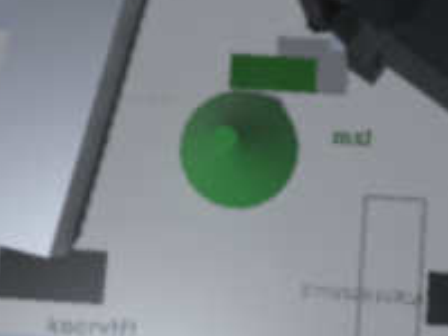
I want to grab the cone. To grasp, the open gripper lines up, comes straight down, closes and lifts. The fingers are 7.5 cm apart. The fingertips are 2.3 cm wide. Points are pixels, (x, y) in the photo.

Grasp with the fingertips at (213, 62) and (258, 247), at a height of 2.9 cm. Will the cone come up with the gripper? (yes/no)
yes
